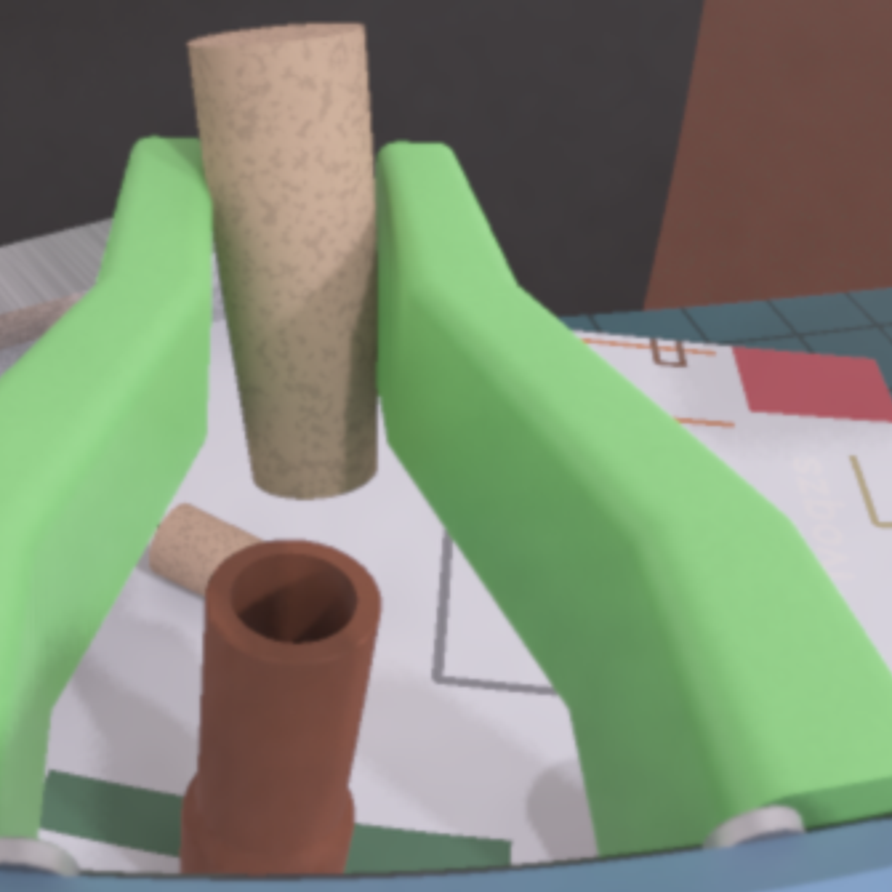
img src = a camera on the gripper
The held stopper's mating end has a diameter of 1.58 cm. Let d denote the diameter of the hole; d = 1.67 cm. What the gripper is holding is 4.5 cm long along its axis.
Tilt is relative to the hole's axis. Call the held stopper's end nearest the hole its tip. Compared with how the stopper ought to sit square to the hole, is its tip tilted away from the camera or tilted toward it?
Toward it
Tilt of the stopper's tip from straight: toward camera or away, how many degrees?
Toward, 14°
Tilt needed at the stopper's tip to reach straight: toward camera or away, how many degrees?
Away, 14°
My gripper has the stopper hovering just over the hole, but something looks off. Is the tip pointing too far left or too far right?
Too far right.
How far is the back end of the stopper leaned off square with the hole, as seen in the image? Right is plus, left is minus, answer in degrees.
-9°
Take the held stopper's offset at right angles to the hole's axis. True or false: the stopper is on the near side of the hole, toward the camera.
True
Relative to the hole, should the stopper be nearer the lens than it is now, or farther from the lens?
Farther
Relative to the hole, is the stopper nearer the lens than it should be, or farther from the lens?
Nearer
